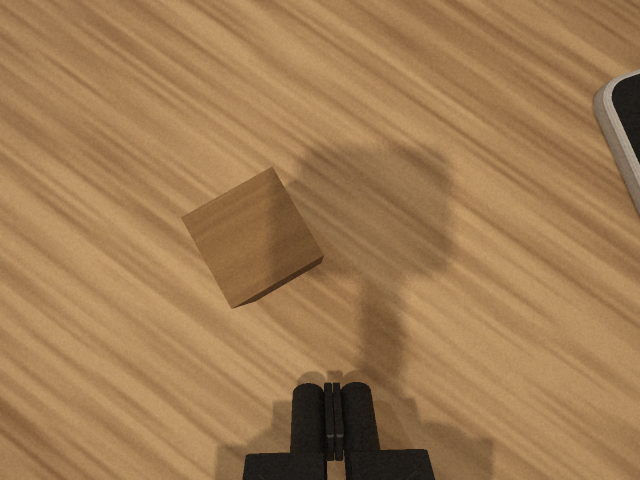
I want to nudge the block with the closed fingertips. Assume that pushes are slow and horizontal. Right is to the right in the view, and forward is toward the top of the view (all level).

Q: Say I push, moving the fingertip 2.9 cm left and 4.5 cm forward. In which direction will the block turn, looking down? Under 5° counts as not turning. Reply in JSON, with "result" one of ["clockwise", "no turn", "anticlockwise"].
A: {"result": "clockwise"}

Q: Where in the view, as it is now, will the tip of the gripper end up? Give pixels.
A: [248, 259]

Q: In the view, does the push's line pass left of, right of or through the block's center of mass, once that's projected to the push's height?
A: Left of it
